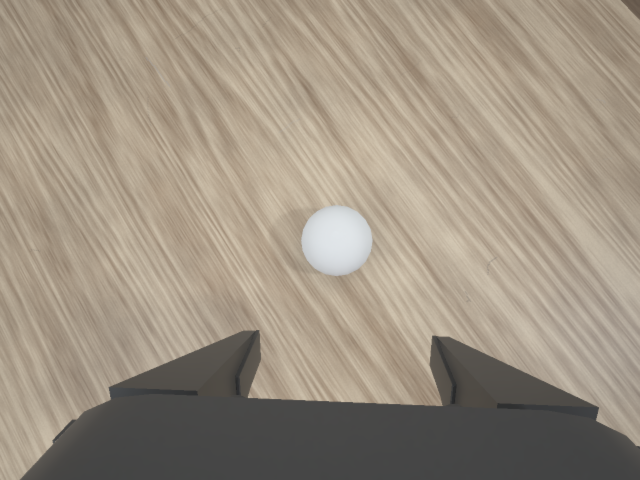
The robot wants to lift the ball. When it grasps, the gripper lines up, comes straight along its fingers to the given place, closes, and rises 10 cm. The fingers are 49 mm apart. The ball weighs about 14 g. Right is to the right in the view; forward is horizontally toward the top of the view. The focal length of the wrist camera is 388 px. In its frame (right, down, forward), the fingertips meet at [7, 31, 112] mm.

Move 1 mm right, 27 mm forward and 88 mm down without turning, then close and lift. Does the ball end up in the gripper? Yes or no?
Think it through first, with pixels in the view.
Open fingertips: [299, 273] and [393, 275]
Their height above the table: 9 mm
Way in: clear.
The fingers overlap it by 12 mm from their tips.
They meet a corner or a slope.
That's too steep for friction to hold.
Answer: No

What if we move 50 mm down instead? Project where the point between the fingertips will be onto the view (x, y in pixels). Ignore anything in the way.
[344, 333]

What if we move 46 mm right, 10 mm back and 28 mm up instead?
[569, 412]

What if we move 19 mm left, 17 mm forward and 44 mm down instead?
[297, 291]

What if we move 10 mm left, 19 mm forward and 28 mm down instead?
[317, 284]
